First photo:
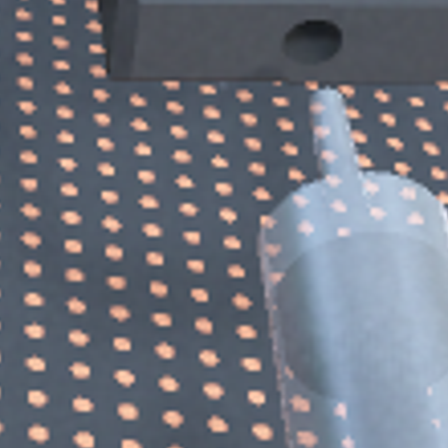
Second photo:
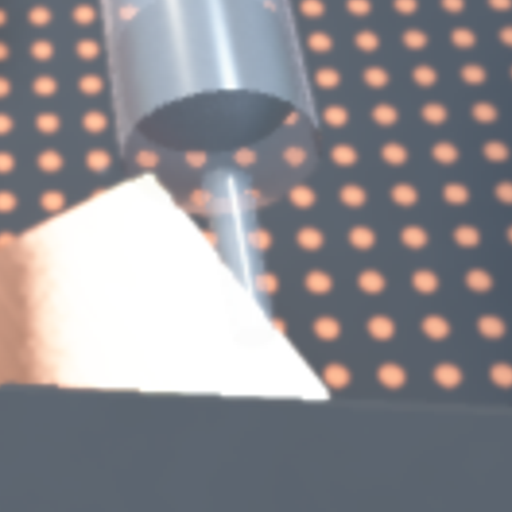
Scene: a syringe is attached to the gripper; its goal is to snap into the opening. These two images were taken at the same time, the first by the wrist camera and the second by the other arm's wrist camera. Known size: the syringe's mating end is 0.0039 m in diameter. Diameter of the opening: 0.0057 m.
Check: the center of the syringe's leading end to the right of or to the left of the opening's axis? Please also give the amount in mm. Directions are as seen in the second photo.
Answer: Left, 0.1 mm
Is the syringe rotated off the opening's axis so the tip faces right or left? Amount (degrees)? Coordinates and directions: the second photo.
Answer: Left, 1.6°
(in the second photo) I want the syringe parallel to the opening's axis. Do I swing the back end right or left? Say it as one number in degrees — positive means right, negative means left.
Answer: -1.6
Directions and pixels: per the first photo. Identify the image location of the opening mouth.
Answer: (312, 42)
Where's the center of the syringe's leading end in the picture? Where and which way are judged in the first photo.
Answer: (325, 100)
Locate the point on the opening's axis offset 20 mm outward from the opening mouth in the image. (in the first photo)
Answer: (350, 187)
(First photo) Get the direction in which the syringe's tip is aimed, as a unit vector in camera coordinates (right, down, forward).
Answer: [0.04, -0.69, 0.73]
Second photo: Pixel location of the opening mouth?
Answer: (275, 430)
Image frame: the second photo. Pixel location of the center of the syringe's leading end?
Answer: (253, 338)
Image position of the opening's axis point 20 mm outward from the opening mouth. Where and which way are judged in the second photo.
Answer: (226, 203)
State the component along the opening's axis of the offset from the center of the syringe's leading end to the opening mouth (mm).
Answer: 7.9 mm
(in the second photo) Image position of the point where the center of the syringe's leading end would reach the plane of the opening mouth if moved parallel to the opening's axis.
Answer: (274, 434)
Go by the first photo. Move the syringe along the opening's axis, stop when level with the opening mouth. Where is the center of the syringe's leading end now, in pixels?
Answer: (311, 46)
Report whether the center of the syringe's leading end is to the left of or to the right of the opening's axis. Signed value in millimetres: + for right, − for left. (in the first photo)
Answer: -0.2
